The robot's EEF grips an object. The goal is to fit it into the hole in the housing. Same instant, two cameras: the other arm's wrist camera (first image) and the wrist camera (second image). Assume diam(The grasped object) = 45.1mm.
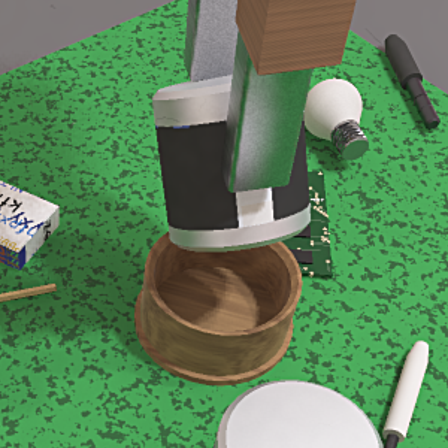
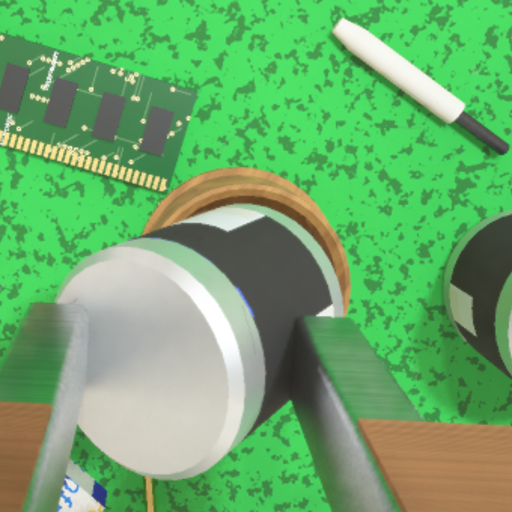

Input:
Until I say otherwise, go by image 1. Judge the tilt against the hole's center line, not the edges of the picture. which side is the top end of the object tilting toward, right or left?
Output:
left
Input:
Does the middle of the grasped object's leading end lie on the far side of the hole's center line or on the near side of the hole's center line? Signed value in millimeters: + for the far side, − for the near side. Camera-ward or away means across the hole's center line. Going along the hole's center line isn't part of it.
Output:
+1
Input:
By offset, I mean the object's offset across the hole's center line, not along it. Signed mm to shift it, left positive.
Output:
2 mm
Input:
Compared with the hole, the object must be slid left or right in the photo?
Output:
Left
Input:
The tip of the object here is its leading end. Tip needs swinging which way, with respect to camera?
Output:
Away from the camera.
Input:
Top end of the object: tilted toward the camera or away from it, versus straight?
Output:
Away
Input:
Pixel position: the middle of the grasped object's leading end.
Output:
(239, 234)
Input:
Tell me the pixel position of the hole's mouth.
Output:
(223, 273)
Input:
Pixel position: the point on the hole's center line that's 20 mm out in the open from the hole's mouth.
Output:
(232, 232)
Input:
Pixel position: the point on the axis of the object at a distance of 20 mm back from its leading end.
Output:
(233, 172)
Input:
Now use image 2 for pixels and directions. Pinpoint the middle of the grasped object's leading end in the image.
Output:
(255, 296)
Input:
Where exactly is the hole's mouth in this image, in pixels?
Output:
(246, 288)
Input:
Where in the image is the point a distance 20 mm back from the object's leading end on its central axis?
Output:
(212, 322)
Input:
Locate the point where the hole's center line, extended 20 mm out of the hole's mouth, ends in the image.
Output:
(255, 308)
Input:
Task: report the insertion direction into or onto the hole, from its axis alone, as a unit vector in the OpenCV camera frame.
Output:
[-0.01, -0.08, 1.00]
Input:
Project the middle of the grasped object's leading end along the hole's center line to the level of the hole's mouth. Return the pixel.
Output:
(247, 278)
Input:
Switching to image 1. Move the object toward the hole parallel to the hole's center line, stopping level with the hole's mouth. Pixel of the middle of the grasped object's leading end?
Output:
(230, 273)
